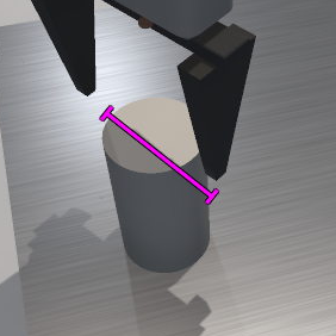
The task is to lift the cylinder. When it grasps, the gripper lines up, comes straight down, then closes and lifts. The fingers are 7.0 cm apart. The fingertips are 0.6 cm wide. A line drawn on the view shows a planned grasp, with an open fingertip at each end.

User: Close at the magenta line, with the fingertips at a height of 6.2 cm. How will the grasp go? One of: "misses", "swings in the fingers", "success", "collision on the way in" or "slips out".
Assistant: success
